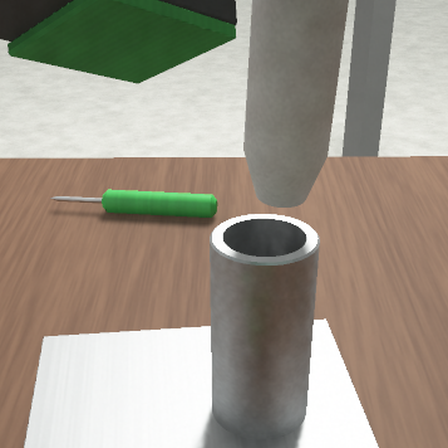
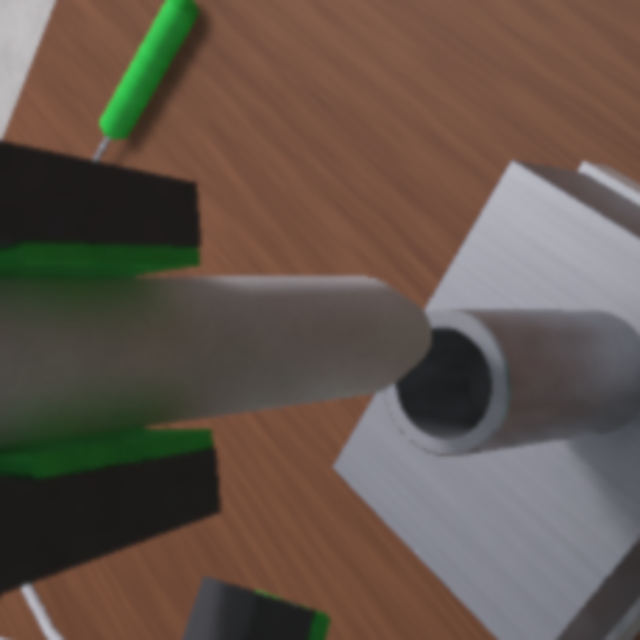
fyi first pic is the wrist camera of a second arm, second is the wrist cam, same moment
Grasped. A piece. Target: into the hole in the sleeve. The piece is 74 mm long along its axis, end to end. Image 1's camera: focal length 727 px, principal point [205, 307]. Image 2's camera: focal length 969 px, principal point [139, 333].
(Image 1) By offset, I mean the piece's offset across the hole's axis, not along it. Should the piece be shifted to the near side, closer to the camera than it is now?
Yes
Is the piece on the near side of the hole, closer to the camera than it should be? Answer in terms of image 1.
No
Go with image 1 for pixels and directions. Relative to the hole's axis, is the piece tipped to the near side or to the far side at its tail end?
Near side
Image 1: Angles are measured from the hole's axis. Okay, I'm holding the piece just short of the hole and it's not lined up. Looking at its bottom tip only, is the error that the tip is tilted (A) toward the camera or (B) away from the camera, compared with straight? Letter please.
B
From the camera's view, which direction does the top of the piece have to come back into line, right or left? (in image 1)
Left
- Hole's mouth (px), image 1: [264, 236]
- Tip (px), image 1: [281, 195]
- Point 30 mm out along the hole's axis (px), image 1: [269, 64]
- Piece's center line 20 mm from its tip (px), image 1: [291, 87]
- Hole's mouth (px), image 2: [441, 382]
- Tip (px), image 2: [400, 333]
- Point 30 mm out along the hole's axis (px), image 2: [285, 394]
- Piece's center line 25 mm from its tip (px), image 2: [281, 341]
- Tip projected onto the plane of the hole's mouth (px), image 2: [423, 332]
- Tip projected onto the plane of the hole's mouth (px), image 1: [280, 220]
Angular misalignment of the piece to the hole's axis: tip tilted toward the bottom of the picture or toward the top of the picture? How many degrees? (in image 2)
Up, 2°
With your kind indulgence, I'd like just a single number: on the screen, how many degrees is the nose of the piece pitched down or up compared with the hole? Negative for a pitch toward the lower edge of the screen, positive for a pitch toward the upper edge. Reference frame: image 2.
+2°
